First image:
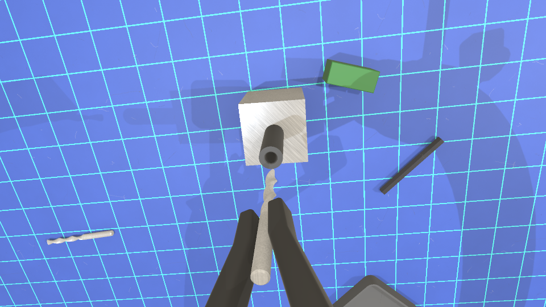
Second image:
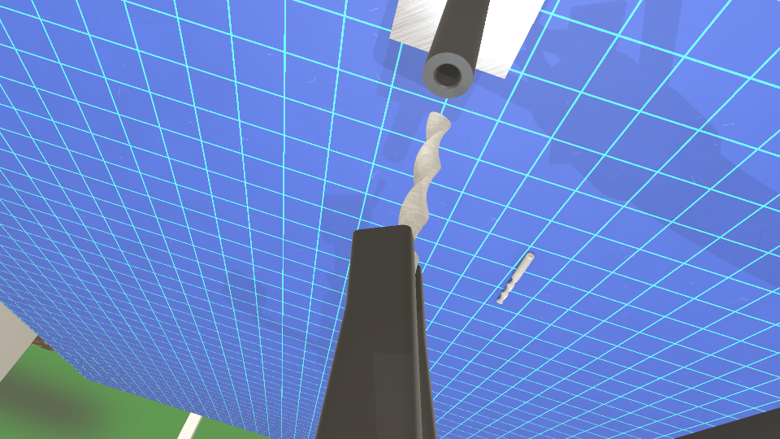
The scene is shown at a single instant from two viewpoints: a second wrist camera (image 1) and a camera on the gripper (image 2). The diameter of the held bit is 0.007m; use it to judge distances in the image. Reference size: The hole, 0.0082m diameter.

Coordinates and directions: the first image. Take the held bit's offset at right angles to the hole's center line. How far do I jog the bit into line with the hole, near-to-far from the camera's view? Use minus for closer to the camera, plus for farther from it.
-0.8 mm

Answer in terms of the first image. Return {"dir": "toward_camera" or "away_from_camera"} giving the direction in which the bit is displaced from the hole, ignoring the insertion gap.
{"dir": "away_from_camera"}
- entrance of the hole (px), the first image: (270, 157)
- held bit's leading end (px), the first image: (272, 174)
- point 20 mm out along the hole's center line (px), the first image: (269, 169)
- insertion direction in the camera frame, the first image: [0.04, -0.35, 0.94]
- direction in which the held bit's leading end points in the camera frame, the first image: [0.04, -0.35, 0.94]
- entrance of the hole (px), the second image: (447, 76)
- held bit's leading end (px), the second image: (440, 118)
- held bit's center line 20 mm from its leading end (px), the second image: (427, 165)
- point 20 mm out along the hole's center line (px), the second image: (437, 112)
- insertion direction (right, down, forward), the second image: [0.24, -0.75, 0.62]
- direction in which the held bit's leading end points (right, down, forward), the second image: [0.24, -0.75, 0.62]
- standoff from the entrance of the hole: 24.8 mm
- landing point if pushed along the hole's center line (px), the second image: (452, 72)
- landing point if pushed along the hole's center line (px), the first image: (273, 159)

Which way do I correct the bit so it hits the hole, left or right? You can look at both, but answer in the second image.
left

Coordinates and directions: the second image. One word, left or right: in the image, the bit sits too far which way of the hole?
right

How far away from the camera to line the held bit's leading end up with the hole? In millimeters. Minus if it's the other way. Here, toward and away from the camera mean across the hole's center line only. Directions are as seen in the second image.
1.8

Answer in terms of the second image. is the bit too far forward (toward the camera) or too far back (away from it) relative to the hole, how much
too far forward, 1.8 mm
